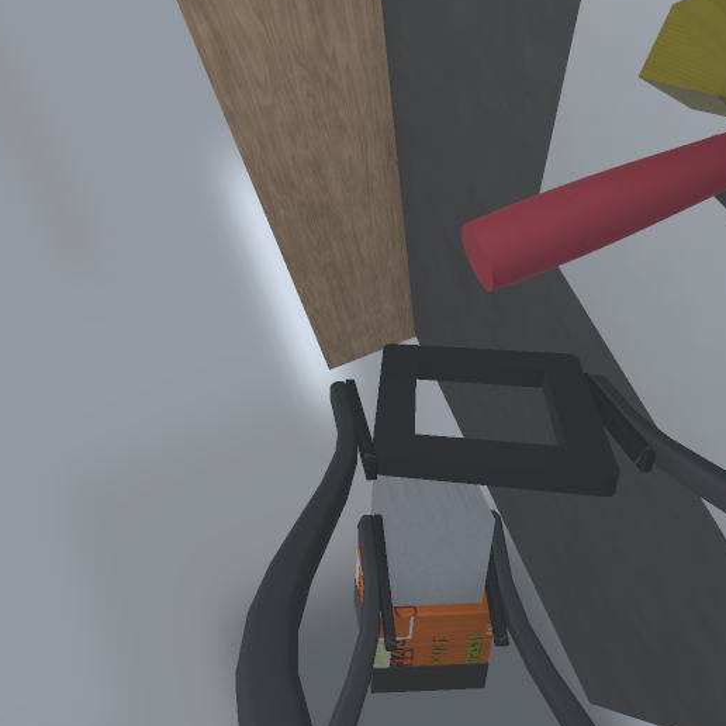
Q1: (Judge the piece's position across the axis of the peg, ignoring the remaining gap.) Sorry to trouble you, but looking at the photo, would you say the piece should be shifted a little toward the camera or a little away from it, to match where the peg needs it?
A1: away
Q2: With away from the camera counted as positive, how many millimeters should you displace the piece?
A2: 4.2 mm
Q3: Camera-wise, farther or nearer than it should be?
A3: Nearer
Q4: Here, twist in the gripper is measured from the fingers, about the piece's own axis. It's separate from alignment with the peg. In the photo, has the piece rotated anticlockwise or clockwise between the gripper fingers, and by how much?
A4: It has rotated 14° clockwise between the fingers.
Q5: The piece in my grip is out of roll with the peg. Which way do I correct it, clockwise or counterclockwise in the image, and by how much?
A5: Counterclockwise, by 14°.
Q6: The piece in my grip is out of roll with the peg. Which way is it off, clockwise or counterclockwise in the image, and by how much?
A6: Clockwise, by 14°.
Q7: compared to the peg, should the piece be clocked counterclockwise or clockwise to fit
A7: counterclockwise
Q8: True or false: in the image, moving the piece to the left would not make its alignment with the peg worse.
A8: True
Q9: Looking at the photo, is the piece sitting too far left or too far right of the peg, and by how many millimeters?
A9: Too far right, 10.3 mm
